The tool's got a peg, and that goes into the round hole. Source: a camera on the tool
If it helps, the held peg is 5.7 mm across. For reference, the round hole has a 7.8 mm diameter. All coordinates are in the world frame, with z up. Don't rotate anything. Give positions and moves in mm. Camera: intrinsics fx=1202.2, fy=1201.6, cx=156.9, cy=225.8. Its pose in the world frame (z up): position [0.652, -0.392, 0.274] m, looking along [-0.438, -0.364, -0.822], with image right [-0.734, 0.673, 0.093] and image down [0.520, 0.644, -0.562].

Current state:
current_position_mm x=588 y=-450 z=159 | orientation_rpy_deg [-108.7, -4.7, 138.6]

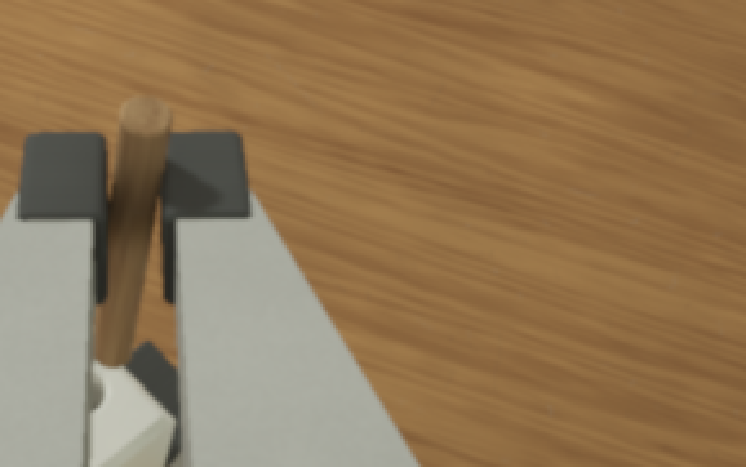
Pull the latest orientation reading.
[-108.7, -4.7, 138.6]

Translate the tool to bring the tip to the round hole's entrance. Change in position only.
x=3 y=-3 z=-12

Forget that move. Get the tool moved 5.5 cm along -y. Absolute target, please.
x=588 y=-505 z=159
